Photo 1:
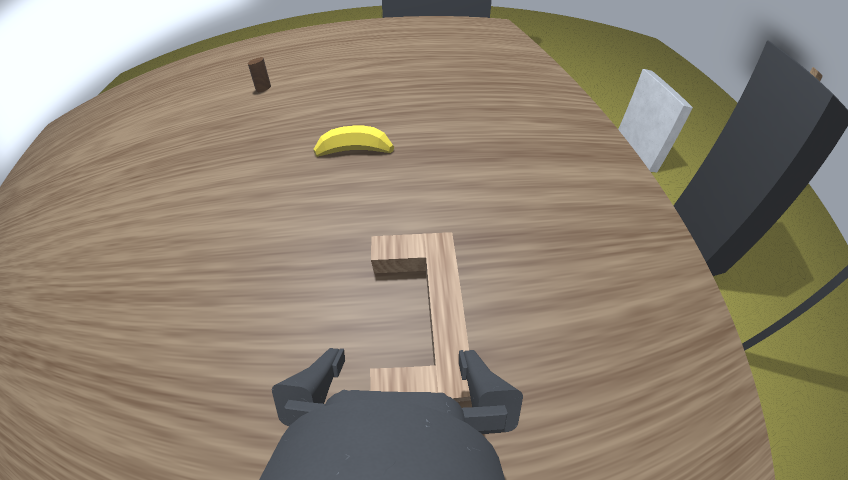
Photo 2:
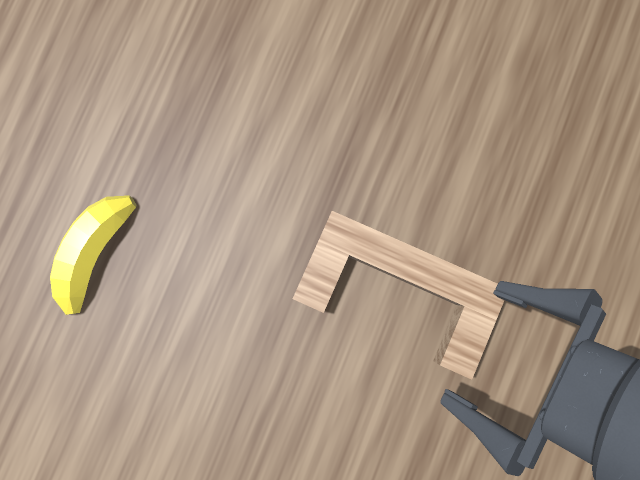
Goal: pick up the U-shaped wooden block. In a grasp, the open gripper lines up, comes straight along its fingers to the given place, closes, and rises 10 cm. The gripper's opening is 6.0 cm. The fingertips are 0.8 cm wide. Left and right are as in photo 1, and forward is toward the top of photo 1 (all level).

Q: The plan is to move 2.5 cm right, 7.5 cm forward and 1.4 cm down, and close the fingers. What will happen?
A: The fingers miss it, and close on air.

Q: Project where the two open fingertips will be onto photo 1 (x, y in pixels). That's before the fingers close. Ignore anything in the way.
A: (398, 252) and (487, 252)
